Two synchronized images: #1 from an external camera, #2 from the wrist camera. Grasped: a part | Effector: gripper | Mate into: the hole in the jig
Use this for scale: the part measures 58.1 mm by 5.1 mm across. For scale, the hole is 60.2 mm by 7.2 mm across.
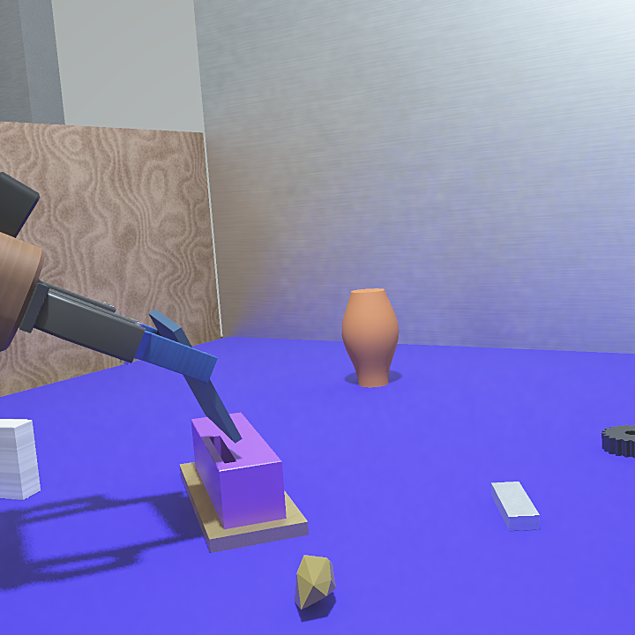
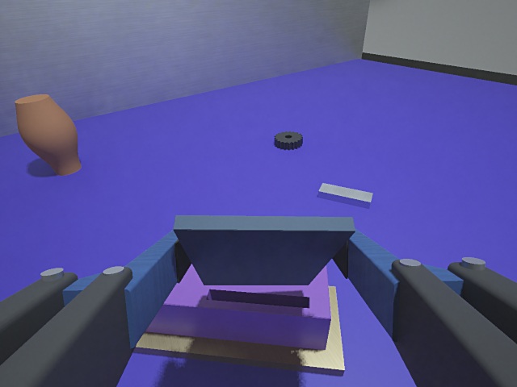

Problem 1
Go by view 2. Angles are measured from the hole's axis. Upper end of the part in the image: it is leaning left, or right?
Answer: right
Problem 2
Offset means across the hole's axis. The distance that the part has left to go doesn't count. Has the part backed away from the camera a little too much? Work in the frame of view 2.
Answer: Yes
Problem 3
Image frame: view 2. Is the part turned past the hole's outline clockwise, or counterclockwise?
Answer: counterclockwise
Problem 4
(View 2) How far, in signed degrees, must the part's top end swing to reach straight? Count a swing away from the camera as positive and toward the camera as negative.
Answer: +24°
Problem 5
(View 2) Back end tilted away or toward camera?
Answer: toward
